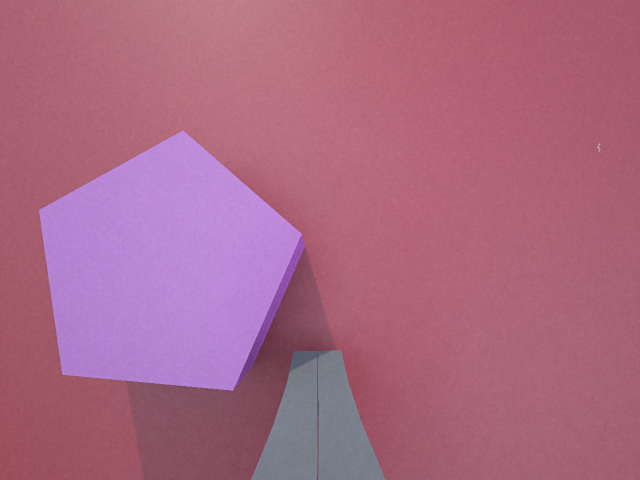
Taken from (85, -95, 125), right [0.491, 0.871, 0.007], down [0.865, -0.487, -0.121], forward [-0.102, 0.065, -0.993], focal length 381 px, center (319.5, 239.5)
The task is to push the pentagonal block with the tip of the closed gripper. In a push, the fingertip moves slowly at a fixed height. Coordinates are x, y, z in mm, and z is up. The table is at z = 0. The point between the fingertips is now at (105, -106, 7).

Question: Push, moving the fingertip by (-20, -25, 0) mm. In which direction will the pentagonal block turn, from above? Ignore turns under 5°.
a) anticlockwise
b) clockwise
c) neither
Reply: b
